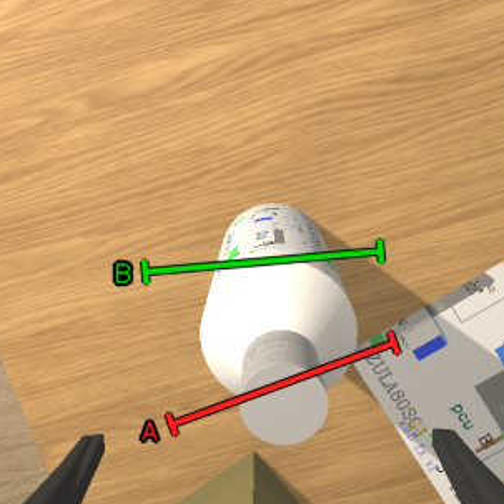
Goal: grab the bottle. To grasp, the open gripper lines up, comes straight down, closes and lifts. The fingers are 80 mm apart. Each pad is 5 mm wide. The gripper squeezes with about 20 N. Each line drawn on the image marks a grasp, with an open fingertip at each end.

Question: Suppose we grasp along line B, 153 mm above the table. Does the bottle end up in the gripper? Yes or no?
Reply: No
